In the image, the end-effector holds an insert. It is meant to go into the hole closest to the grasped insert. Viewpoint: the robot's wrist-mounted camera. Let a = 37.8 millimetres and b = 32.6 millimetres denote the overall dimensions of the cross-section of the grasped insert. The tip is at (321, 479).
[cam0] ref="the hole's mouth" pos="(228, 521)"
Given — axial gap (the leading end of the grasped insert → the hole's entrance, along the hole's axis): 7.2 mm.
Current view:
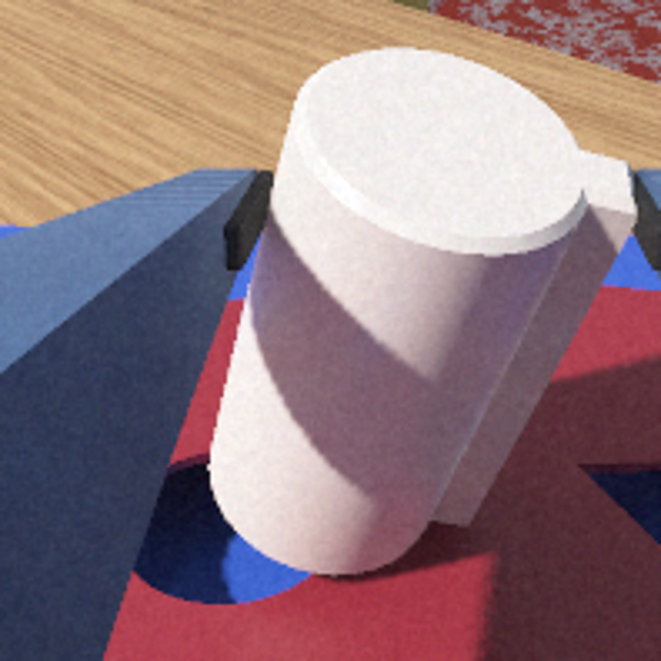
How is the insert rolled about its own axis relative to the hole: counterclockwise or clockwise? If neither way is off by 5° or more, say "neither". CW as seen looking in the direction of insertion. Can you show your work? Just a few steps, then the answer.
Across its tip, its midline runs from (199, 454) to (440, 502)
Matched to the hole, that would run from (200, 451) to (440, 505)
So it's rolled about 2° counterclockwise
Answer: neither
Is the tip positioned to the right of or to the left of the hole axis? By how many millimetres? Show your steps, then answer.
Tip at (321, 479), hole at (228, 521)
Gap along the axis ≈ 7.2 mm
Pushed straight in, it lands at (324, 516)
Its miss has a component of 95.4 px right
Scale that way ≈ 6.8 px/mm
Offset = 95.4 / 6.8 = 14.0 mm
Answer: right, 14.0 mm
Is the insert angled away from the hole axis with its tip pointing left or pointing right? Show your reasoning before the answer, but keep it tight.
Tip at (321, 479)
50 mm back along its center line: (412, 232)
If it were straight, that would be at (301, 163)
The difference has a component of 96.8 px right
At about 8.59 px/mm, that's 96.8 / 8.59 = 11.3 mm
Its top leans asin(11.3 / 50) = 13° that way, so its tip points left
Answer: left
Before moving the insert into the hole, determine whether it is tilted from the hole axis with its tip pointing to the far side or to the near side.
far side
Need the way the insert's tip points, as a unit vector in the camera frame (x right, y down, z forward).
[-0.28, 0.73, 0.63]
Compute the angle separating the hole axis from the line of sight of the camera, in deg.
47°
